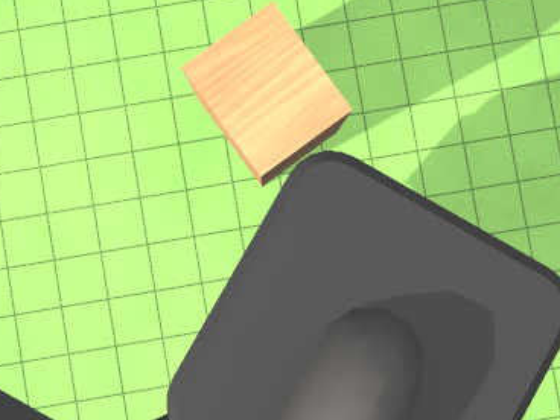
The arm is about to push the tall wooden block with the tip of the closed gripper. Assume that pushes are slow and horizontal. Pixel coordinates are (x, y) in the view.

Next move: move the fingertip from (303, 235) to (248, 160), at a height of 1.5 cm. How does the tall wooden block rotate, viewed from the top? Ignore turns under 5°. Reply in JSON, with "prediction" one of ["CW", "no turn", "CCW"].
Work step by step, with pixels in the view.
In the view, it goes mostly up.
The center of mass is at (266, 103). Projected to the push's height, it's at (266, 110).
The push's line passes left of the center of mass.
Pushing up, left of the center of mass, turns it clockwise.
Answer: {"prediction": "CW"}
